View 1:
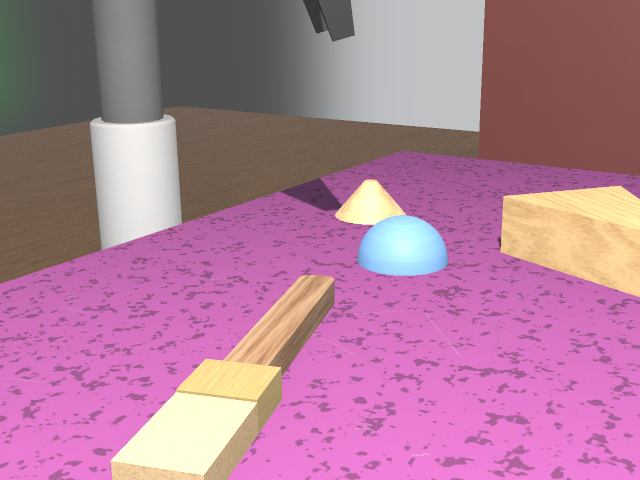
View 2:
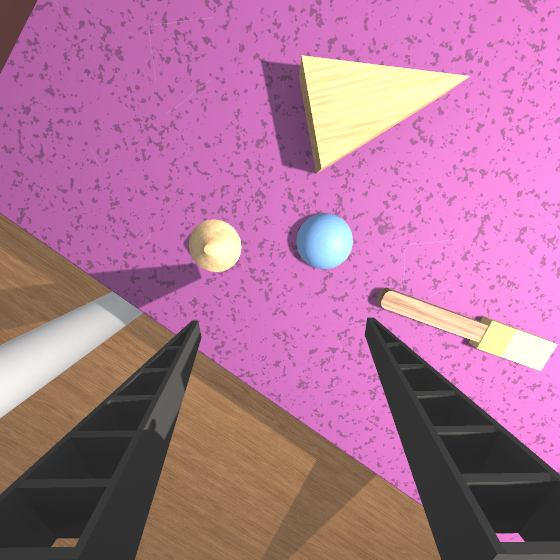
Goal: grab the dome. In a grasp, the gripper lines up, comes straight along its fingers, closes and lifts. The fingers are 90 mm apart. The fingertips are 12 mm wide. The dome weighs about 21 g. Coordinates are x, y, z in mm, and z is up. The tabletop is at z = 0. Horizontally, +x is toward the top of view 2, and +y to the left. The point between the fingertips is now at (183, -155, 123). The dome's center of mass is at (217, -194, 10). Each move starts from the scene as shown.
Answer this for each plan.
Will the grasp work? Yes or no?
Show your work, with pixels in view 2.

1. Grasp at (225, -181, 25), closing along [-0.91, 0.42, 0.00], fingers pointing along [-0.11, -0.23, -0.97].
Open fingertips: (290, 282) and (338, 184)
Their height above the table: 25 mm
Way in: clear.
Between the pads: nothing. They close 2 mm short of it.
Answer: No

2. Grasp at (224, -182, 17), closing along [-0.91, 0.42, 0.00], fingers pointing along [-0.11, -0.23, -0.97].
Open fingertips: (291, 281) and (338, 186)
Their height above the table: 17 mm
Way in: clear.
The fingers overlap it by 6 mm from their tips.
They meet a corner or a slope.
That's too steep for friction to hold.
Answer: No
